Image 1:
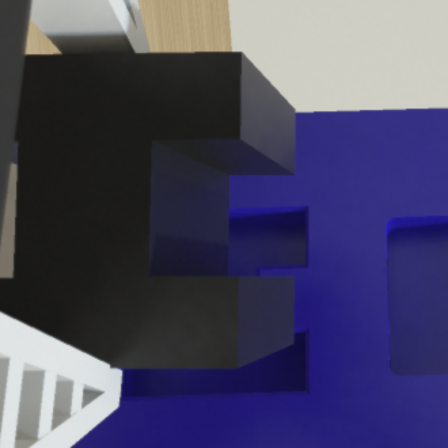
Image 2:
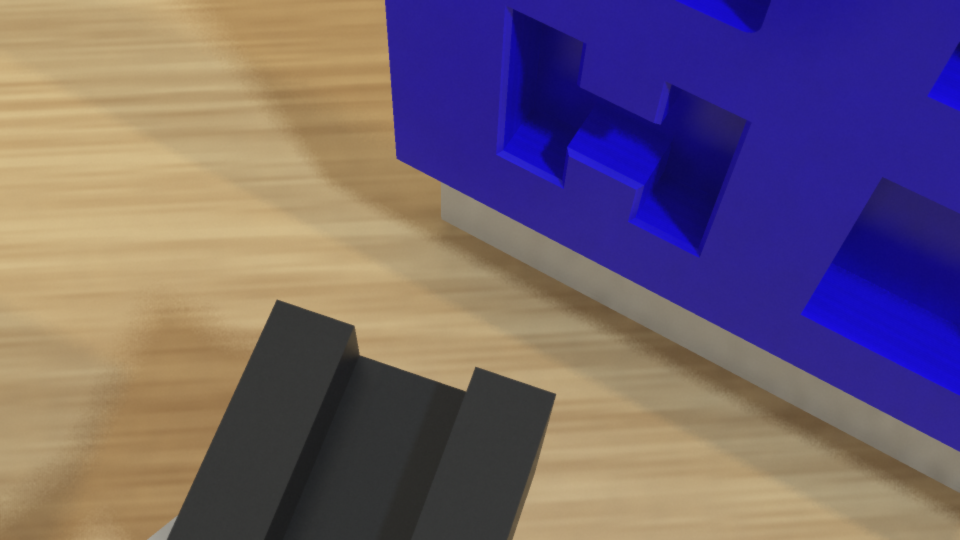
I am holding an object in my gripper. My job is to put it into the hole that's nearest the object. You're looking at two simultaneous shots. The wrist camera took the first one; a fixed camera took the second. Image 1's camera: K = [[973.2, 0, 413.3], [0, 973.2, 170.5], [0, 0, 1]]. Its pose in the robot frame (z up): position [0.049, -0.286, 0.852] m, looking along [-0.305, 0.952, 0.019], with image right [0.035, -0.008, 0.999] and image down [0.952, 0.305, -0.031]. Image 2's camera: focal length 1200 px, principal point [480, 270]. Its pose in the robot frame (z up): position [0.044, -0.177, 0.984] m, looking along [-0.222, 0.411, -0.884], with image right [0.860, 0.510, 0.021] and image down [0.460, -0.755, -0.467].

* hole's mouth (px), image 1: [213, 300]
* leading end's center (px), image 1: [178, 226]
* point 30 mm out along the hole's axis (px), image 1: [185, 274]
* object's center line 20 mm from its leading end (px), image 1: [142, 219]
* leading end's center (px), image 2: [417, 393]
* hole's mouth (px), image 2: [609, 140]
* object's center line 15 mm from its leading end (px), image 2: [381, 485]
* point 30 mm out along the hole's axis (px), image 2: [524, 269]
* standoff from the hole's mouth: 59 mm
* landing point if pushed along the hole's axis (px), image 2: [600, 118]
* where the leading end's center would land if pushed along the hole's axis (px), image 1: [235, 290]

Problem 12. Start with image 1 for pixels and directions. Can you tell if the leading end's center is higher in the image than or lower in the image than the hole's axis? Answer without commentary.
higher

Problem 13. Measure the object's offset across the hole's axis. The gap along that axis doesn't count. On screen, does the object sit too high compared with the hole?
Yes

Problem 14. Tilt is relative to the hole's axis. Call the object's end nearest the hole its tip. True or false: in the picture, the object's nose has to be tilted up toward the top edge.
False

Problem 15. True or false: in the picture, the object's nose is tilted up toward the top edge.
True

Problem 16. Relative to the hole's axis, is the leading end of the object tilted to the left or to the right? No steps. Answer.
right

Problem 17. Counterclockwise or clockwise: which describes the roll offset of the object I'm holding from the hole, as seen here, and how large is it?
Clockwise, 2°.

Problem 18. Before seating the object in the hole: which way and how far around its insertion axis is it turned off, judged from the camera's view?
clockwise 2°

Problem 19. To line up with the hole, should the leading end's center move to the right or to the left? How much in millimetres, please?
5 mm left

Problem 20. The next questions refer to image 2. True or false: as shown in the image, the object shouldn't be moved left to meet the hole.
True
